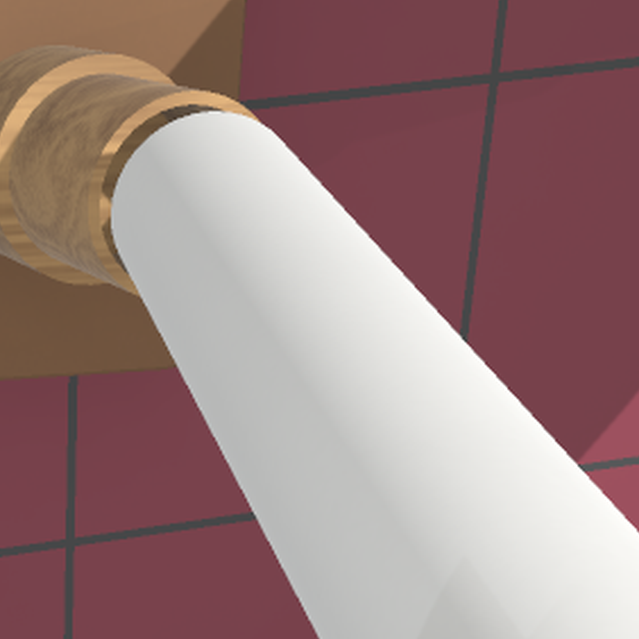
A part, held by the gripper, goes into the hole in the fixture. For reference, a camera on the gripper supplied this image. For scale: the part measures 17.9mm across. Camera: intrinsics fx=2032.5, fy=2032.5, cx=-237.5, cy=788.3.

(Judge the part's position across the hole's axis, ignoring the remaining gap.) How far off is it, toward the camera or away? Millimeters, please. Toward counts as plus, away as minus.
+2.9 mm
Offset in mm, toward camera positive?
2.9 mm
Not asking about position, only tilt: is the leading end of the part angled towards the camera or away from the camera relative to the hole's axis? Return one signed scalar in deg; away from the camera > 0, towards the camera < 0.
10
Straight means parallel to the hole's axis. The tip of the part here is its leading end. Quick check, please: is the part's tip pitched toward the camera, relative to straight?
No
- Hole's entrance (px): (185, 199)
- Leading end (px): (205, 208)
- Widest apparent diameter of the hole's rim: 191 px
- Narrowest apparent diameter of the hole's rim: 164 px
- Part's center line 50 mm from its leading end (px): (333, 391)
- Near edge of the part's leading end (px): (119, 177)
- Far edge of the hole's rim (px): (263, 224)
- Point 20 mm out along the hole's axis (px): (273, 227)
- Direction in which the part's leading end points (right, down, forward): [0.00, -0.51, 0.86]
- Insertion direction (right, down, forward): [-0.21, -0.39, 0.90]
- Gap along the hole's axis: 11.3 mm
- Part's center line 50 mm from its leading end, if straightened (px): (488, 298)
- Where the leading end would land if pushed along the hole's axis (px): (159, 193)
